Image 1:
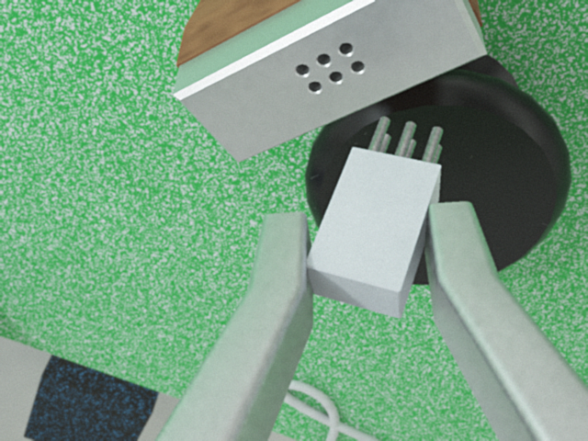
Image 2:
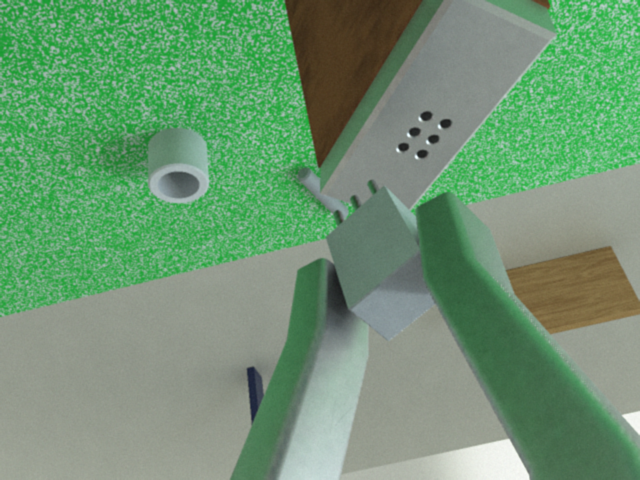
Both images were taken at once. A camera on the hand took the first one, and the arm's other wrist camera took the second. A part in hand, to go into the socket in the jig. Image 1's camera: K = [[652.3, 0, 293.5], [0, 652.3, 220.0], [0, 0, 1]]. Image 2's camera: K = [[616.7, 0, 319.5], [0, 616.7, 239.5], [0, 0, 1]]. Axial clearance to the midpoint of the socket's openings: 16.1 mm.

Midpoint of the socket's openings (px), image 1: [330, 69]
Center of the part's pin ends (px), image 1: [411, 133]
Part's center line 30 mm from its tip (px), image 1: [363, 266]
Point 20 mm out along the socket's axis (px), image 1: [331, 135]
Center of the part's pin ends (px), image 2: [361, 206]
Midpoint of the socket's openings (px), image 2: [424, 136]
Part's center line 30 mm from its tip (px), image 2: [396, 281]
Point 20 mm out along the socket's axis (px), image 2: [432, 199]
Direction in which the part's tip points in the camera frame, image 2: [-0.15, -0.50, 0.85]
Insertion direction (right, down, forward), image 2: [0.02, -0.77, 0.64]
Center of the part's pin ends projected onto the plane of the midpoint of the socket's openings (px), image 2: [360, 156]
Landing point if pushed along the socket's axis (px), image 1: [404, 80]

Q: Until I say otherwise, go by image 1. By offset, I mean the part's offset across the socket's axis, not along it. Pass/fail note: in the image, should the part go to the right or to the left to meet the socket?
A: To the left

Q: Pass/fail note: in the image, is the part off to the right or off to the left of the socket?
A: Off to the right

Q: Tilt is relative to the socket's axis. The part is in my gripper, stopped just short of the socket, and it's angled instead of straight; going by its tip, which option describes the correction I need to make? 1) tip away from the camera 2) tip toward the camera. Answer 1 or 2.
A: 1

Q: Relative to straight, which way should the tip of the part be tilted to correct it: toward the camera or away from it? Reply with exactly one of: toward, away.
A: away

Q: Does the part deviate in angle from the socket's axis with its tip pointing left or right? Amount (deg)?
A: Right, 21°

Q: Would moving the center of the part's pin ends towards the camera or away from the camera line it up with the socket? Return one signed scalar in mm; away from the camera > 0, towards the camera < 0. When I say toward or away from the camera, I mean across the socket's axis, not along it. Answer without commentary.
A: -4.9

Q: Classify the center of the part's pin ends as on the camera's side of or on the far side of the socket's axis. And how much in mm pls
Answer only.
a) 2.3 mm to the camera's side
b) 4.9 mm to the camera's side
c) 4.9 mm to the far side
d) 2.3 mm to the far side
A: c

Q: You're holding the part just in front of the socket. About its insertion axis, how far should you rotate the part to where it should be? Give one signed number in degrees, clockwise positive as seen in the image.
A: -25°

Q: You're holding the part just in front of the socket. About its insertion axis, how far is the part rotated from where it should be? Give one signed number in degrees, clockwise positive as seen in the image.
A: +25°
